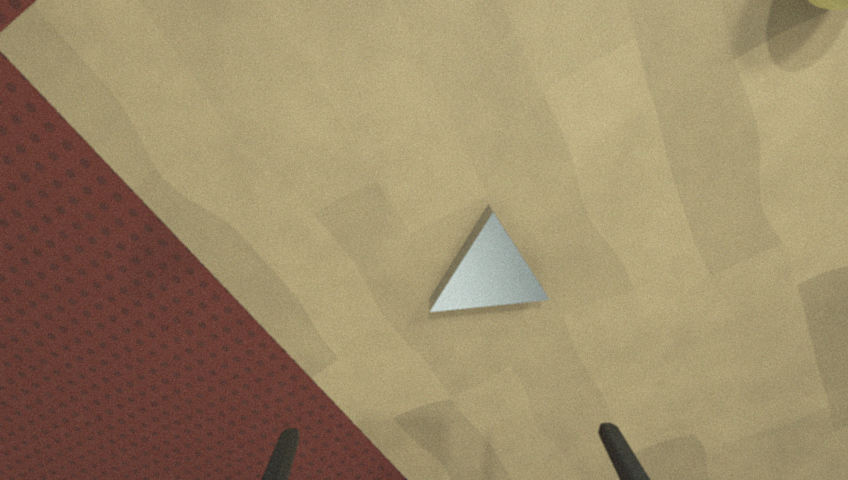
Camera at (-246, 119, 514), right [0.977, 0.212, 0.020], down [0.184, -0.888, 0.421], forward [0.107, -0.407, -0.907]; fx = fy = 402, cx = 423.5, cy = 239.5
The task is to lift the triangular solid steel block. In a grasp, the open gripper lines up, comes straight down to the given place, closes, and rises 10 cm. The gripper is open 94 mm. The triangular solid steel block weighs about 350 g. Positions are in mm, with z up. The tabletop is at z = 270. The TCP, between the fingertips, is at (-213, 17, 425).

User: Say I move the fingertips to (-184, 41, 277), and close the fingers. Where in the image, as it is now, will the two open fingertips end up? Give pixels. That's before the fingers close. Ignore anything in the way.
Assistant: (410, 210) and (559, 209)

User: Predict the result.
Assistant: It slips out of the fingers as they lift.
